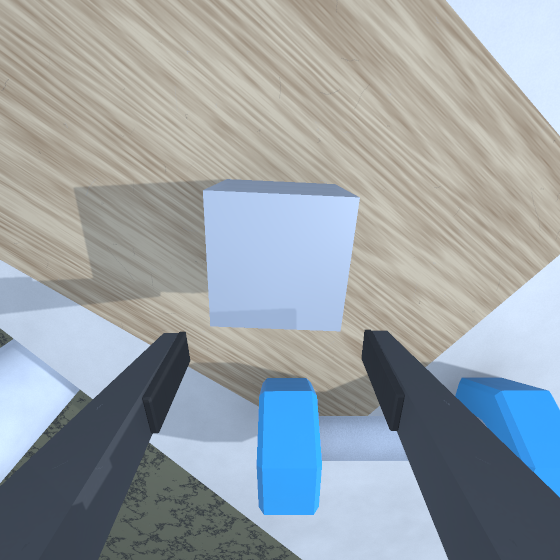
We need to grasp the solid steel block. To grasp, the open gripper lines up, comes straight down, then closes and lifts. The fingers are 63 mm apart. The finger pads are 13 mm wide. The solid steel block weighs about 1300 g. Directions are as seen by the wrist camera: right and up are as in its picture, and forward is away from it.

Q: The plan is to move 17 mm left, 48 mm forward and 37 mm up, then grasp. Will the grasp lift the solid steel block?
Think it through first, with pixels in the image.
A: Open fingertips: (184, 255) and (305, 254)
Their height above the table: 12 mm
Way in: a finger hits the solid steel block at (317, 270).
Answer: No.

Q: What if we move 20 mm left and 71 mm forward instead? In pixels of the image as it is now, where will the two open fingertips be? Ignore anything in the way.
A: (191, 319) and (296, 318)

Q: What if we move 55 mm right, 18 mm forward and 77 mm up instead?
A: (331, 154) and (480, 152)

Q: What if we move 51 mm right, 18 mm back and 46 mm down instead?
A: (337, 511) and (547, 509)

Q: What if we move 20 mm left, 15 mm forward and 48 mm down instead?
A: (151, 453) and (303, 451)

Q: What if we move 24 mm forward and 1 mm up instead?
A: (205, 332) and (347, 330)

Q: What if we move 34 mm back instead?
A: (146, 376) and (400, 373)

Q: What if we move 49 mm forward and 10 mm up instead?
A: (217, 306) and (336, 304)
